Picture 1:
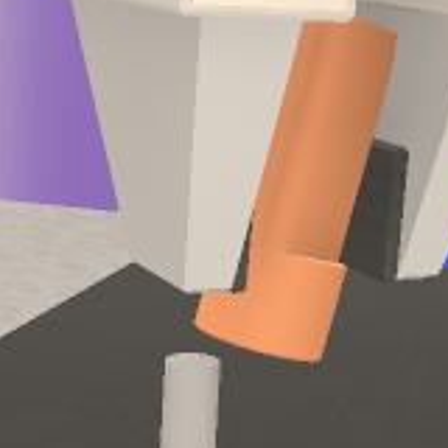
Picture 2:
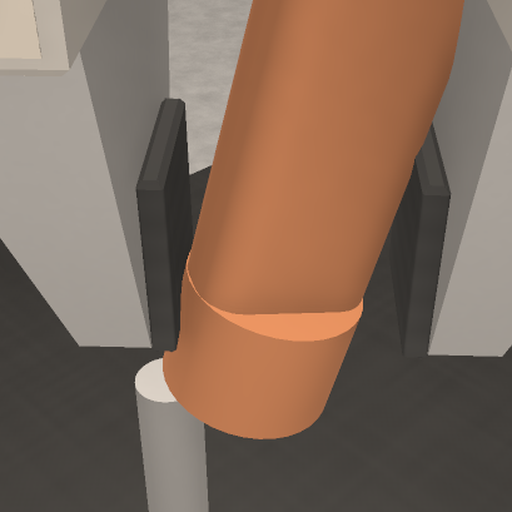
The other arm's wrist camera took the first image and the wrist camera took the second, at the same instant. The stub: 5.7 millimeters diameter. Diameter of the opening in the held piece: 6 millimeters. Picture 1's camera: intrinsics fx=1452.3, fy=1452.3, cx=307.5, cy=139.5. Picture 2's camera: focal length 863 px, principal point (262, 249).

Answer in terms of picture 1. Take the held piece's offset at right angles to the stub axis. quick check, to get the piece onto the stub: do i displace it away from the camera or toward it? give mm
toward the camera, 1.8 mm
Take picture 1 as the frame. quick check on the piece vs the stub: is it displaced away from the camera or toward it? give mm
away from the camera, 1.8 mm
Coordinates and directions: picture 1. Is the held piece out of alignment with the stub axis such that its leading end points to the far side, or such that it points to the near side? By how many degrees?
Near side, 6.9 deg
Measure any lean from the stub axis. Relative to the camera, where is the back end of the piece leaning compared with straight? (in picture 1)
Away from the camera
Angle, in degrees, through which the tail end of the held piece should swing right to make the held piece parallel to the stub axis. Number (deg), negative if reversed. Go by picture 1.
-12.4
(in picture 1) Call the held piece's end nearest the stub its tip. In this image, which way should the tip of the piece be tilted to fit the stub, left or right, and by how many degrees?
Right, 12.4 degrees
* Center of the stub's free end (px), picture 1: (192, 360)
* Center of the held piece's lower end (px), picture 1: (257, 342)
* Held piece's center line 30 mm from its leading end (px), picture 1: (334, 69)
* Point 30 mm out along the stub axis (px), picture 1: (209, 74)
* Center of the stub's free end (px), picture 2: (168, 379)
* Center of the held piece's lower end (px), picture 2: (244, 377)
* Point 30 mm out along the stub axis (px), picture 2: (141, 39)
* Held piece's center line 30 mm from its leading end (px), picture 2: (353, 38)
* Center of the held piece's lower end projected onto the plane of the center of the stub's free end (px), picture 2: (245, 393)
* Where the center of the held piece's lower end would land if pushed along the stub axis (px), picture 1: (256, 359)
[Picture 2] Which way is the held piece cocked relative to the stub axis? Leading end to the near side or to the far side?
Far side
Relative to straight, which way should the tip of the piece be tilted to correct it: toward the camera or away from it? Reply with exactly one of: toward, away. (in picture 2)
toward
